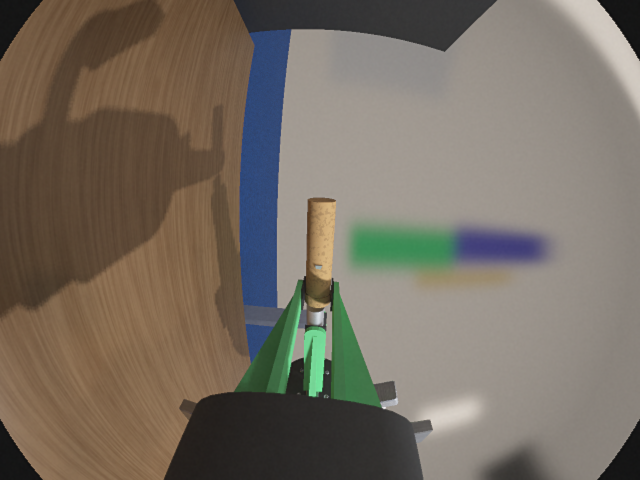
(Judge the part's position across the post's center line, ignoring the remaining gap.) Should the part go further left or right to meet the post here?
left

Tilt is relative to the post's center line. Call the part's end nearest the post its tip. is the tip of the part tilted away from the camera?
no

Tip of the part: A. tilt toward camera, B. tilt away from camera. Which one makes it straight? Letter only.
B
